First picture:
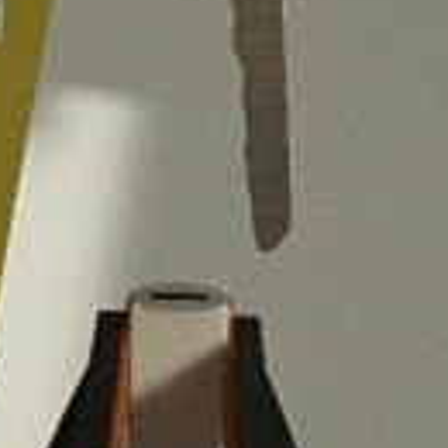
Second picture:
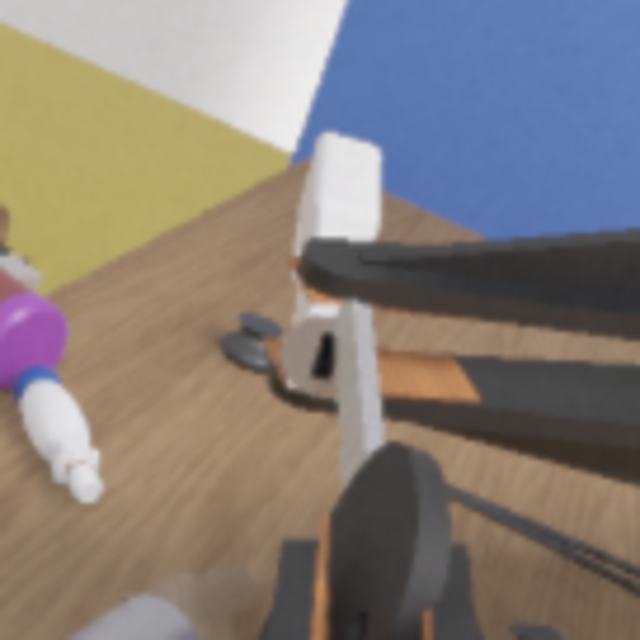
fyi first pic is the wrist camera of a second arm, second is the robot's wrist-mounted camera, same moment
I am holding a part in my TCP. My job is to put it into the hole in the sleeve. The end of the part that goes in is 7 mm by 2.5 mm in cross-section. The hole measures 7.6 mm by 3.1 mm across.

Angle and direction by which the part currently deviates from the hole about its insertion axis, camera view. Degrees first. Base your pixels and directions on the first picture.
11° clockwise
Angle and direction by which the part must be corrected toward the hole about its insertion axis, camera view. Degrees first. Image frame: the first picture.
11° counterclockwise
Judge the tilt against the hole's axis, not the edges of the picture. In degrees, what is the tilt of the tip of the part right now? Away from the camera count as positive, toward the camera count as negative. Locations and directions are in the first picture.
+6°
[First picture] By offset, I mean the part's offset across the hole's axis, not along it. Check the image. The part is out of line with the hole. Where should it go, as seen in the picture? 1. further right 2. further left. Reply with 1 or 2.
2
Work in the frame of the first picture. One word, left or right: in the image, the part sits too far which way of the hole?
right
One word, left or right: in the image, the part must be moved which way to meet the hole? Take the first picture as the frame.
left
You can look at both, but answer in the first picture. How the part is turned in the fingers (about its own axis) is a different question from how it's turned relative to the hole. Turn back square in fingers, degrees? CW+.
-27°
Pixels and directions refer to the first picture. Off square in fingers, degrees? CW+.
+27°
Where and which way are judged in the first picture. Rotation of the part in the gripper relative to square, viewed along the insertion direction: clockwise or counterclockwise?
Clockwise
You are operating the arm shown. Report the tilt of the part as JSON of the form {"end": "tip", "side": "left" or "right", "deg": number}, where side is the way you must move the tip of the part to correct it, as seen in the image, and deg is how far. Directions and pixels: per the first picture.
{"end": "tip", "side": "left", "deg": 7}
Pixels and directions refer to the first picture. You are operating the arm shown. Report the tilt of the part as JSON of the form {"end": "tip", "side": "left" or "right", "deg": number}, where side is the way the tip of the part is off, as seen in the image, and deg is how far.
{"end": "tip", "side": "right", "deg": 7}
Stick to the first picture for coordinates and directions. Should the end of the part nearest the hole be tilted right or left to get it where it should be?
left
